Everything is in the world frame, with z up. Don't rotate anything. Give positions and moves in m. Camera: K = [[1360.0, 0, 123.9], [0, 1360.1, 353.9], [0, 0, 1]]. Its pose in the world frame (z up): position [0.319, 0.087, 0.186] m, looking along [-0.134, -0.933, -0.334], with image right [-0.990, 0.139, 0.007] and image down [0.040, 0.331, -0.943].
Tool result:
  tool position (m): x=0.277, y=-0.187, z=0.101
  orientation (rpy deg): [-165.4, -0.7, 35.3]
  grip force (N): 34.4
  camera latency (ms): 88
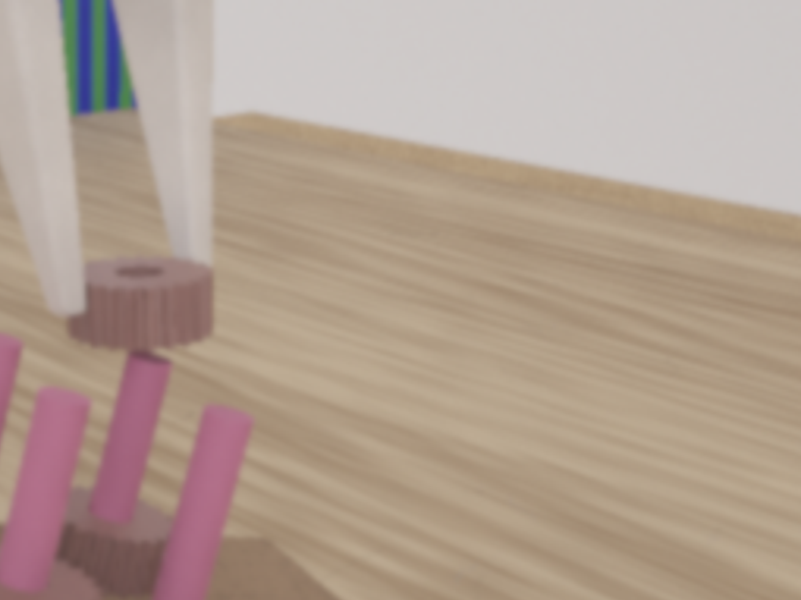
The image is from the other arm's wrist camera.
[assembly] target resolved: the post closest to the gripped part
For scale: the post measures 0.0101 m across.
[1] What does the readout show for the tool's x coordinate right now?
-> 0.277 m

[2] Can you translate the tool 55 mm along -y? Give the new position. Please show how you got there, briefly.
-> Now at x=0.277, y=-0.187, z=0.101
Move by x=0.000, y=-0.055, z=0.000
x: 0.277 + 0.000 = 0.277
y: -0.187 - 0.055 = -0.242
z: 0.101 + 0.000 = 0.101
Answer: x=0.277, y=-0.242, z=0.101
